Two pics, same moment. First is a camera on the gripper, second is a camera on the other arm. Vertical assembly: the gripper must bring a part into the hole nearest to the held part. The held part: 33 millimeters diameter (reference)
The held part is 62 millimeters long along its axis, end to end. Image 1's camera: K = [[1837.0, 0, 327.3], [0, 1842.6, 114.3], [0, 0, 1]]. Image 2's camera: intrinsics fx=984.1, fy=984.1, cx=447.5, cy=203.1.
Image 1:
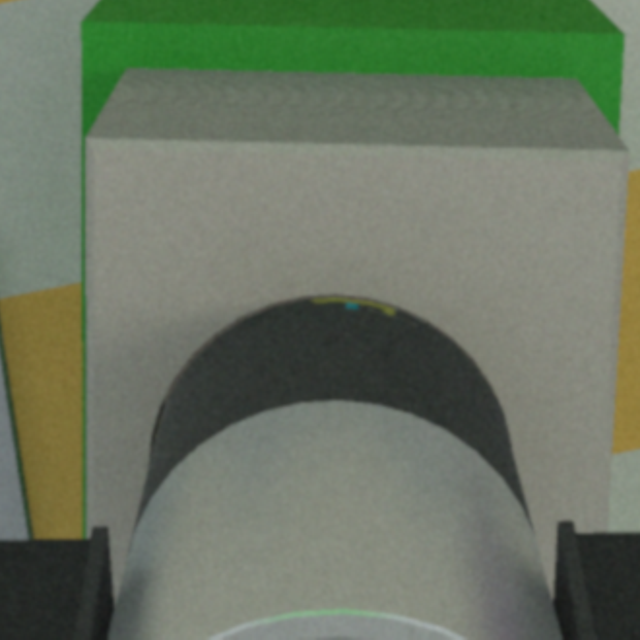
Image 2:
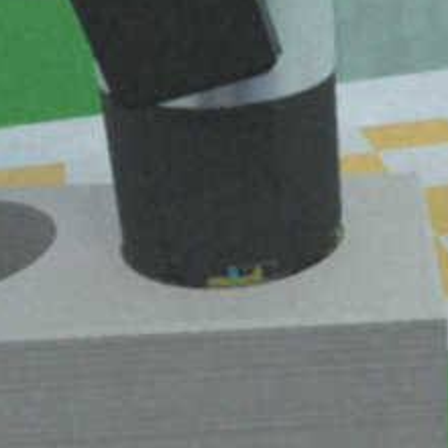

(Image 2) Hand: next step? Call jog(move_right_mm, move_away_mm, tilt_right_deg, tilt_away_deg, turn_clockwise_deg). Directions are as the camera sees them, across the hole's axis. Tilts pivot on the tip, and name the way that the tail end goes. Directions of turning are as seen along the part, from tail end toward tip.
jog(-0.2, 0.1, 0, 0, 0)
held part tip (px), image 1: [332, 468]
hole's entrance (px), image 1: [330, 469]
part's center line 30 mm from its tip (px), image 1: [334, 622]
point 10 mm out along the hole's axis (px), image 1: [331, 514]
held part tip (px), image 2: [235, 234]
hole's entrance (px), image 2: [234, 234]
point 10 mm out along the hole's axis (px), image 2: [228, 175]
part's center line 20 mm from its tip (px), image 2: [222, 111]
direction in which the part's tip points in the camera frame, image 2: [0.00, 0.90, 0.43]
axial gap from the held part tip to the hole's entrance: 0 mm
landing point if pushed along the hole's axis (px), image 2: [235, 234]
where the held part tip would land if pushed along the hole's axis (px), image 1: [332, 467]
